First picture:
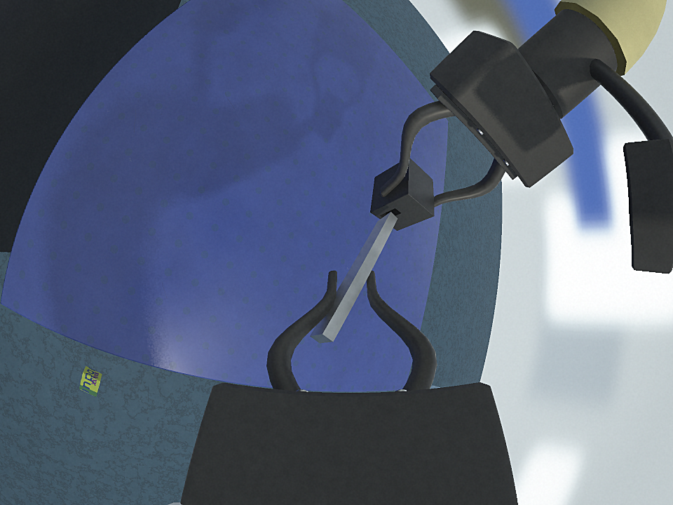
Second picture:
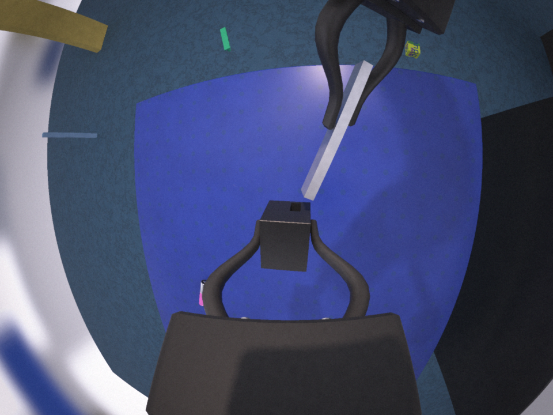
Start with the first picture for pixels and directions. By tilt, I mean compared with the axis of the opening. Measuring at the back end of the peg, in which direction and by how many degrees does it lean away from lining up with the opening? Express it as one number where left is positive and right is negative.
+15°
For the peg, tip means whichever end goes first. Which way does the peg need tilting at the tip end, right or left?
Left
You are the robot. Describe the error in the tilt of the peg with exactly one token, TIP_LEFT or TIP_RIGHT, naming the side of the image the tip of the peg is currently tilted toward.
TIP_RIGHT
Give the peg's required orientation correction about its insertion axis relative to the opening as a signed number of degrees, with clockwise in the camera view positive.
10°
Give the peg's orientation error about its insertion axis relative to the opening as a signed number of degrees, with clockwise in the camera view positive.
-10°
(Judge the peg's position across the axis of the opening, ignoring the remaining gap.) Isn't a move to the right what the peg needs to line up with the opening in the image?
Yes
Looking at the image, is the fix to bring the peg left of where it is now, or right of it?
The fix is to bring it right.
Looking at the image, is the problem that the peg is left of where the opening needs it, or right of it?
It's left of it.
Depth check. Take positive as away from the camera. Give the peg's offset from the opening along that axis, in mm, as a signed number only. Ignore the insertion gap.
-9
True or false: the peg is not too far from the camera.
True
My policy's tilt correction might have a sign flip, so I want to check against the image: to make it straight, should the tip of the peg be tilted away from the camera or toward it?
The tip should be tilted toward the camera.
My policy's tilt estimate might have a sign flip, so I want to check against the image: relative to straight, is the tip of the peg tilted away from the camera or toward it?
The tip is tilted away from the camera.
